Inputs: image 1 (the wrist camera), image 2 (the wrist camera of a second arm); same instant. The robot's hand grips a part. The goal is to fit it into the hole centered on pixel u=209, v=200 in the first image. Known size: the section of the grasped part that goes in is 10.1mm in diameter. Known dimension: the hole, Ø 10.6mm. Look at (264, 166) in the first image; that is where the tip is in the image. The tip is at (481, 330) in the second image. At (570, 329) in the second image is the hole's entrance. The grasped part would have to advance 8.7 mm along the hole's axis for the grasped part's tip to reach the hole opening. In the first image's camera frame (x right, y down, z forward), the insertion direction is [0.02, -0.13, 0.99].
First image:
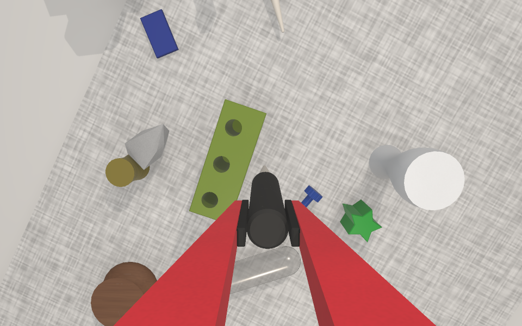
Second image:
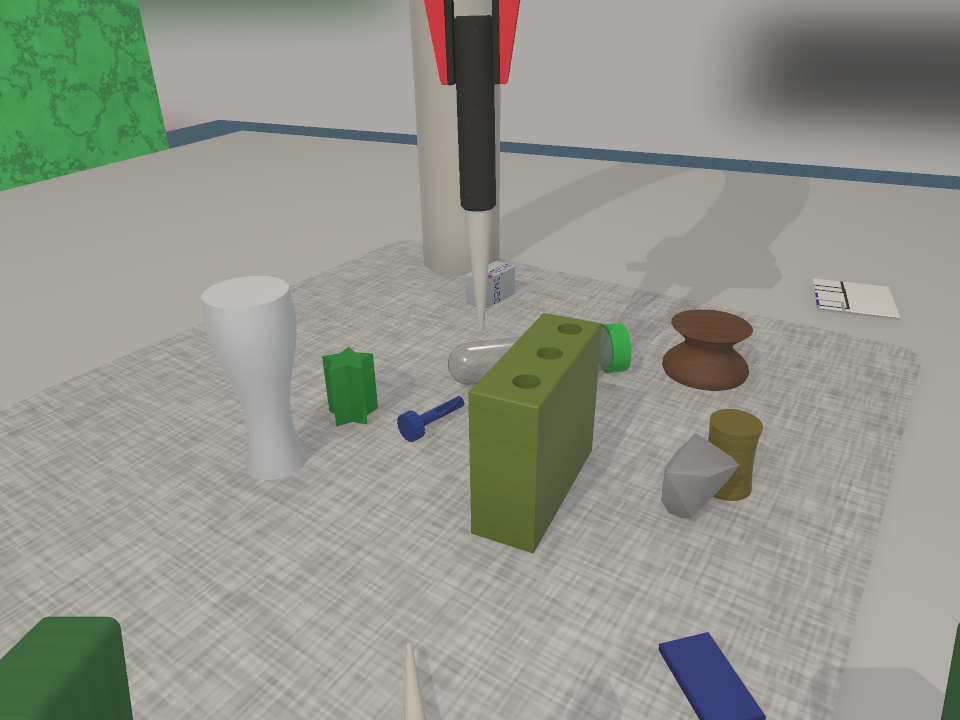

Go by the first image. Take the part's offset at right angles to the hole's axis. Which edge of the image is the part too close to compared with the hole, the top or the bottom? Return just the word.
top
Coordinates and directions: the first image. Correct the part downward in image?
Yes
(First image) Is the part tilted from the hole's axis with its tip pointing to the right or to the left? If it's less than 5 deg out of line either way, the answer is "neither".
neither
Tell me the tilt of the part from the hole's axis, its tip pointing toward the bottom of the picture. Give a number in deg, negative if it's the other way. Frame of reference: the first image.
-2
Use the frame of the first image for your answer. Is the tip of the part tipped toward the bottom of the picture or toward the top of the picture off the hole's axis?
Up
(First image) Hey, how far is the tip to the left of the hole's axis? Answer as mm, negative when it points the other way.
-34.6
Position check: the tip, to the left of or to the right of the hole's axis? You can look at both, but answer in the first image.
Right
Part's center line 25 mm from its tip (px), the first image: (264, 175)
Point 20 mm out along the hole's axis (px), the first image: (204, 208)
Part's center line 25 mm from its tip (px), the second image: (479, 269)
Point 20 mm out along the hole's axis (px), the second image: (572, 284)
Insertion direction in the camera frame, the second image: [0.01, 0.88, 0.47]
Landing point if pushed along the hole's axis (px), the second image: (481, 349)
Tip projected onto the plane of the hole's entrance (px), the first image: (264, 165)
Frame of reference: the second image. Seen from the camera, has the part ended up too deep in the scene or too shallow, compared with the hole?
Too shallow
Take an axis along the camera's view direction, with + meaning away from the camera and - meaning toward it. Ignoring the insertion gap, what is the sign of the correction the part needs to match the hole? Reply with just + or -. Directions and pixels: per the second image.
+
